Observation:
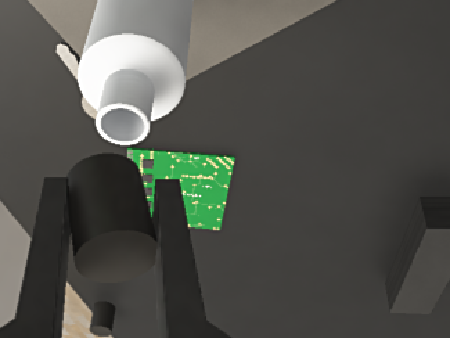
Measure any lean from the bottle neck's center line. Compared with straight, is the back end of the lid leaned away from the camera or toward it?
Toward the camera

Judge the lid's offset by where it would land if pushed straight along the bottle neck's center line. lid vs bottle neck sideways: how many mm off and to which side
2.3 mm, left

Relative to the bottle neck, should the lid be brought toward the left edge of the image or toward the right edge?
It should be brought toward the right edge.

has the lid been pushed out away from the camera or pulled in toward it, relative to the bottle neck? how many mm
pulled in toward the camera, 7.5 mm

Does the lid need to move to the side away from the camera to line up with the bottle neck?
Yes

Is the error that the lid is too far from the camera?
No

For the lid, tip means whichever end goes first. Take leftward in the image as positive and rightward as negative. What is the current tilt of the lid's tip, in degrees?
16°

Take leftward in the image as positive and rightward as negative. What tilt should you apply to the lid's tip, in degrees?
-16°
